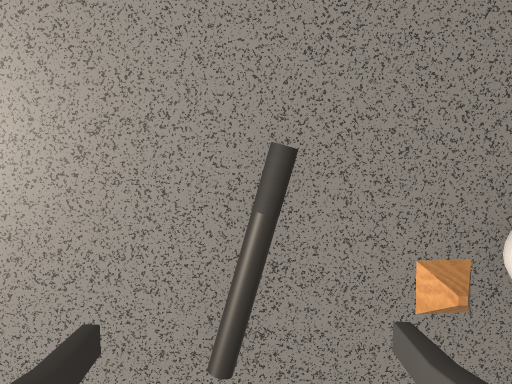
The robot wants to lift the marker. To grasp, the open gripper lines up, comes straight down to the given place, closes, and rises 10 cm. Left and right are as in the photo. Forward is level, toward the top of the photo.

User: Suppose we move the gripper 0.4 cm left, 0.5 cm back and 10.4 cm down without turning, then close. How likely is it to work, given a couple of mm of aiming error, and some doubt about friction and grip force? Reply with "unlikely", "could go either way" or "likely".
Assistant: unlikely
